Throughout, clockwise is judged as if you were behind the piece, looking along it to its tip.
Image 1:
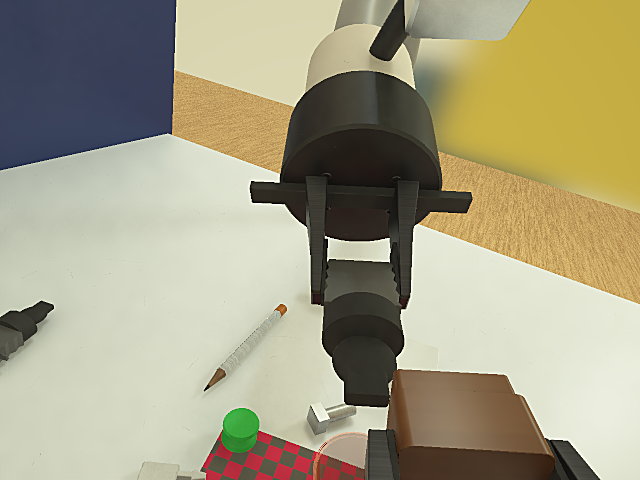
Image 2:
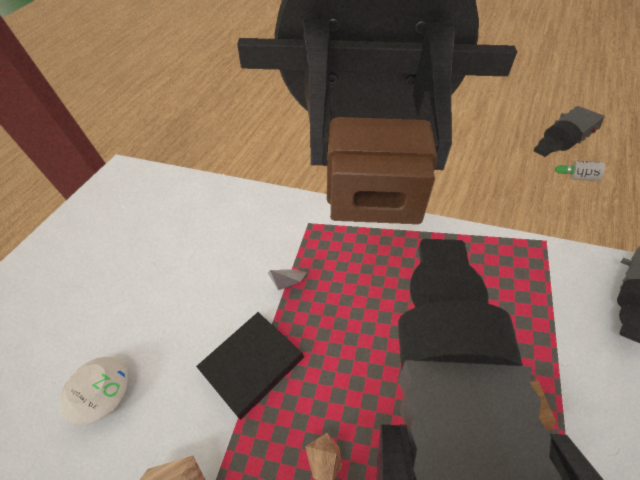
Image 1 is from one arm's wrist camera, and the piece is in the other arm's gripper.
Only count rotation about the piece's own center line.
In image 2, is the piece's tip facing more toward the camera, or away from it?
Away
